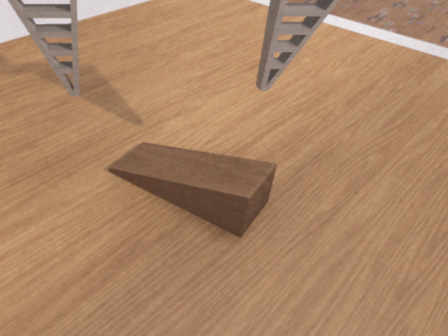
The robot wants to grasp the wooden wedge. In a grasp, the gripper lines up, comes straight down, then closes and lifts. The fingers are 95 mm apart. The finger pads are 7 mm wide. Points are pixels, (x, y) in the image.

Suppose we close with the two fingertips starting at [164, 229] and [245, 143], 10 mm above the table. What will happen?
It's held firmly, and lifts cleanly.
